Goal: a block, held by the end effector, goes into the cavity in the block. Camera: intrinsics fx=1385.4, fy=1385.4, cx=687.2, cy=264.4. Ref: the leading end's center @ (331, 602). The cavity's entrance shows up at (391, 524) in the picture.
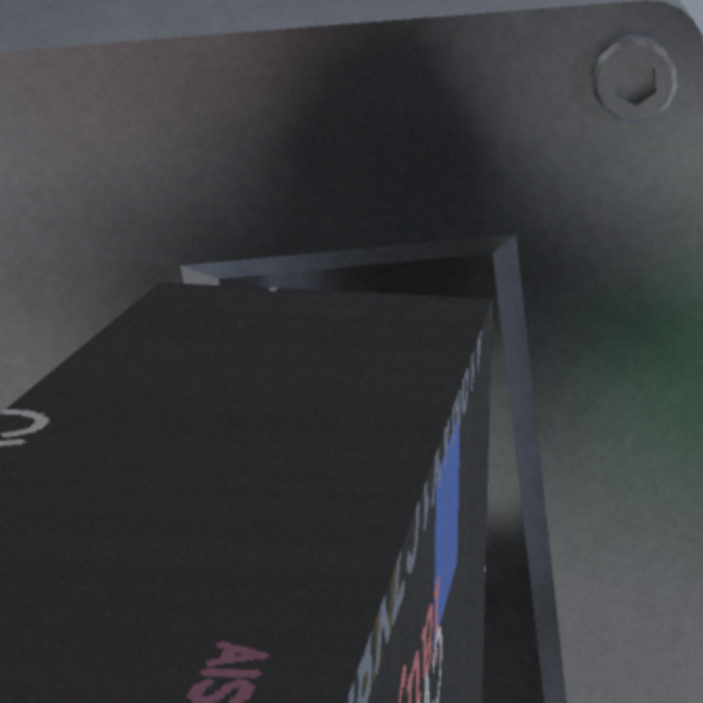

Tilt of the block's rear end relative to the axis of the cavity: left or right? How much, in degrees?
left, 6°

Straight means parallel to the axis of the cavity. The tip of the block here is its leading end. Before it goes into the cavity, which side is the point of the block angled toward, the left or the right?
It's angled toward the right.

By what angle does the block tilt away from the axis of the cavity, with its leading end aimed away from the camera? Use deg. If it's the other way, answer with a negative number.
3

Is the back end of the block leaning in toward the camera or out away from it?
toward

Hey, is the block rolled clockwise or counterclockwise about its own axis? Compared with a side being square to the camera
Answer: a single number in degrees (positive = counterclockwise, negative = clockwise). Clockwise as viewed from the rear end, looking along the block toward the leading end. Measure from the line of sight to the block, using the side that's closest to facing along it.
21

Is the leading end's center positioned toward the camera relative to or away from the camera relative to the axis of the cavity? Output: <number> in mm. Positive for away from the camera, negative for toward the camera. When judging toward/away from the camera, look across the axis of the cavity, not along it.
-6.4

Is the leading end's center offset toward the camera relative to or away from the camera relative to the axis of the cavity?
toward

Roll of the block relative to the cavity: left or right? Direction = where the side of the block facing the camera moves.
right

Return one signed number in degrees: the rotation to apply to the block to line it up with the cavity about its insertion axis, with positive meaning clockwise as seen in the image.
-7

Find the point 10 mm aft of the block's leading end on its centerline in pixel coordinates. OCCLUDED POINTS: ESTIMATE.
(293, 689)

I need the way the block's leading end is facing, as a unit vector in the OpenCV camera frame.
[-0.03, -0.26, 0.96]

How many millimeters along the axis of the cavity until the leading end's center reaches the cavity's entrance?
21.5 mm

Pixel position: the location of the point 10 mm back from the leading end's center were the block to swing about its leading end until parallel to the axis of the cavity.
(309, 700)

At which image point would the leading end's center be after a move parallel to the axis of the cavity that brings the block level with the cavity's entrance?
(365, 447)
